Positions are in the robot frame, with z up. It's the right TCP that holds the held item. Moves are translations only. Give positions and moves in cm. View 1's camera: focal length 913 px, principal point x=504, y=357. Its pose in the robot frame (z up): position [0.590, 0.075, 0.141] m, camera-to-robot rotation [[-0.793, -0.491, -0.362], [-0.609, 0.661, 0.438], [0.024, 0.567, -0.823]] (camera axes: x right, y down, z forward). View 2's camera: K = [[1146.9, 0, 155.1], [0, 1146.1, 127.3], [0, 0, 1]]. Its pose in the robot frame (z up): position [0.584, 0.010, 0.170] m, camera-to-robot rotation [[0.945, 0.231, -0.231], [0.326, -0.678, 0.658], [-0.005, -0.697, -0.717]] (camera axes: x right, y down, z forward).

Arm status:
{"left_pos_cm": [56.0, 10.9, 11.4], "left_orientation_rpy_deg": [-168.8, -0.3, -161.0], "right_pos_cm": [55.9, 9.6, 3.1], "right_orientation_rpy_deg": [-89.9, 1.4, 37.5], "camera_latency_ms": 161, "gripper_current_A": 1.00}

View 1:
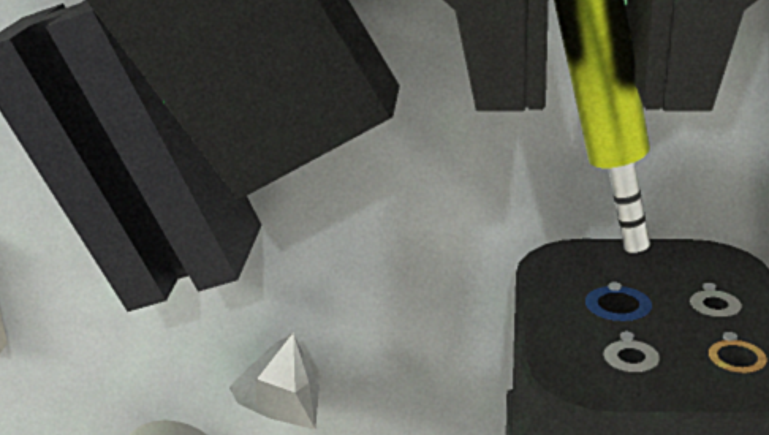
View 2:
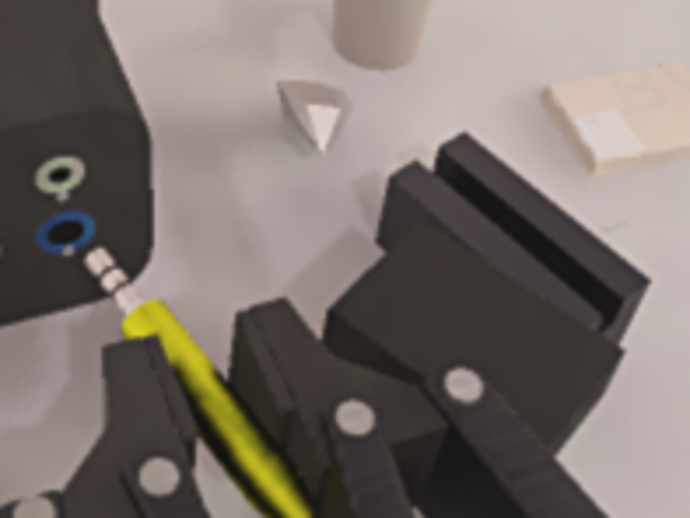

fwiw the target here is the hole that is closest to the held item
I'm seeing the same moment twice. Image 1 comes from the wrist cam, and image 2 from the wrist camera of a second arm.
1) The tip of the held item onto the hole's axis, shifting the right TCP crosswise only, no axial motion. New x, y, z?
[55.8, 9.5, 3.1]
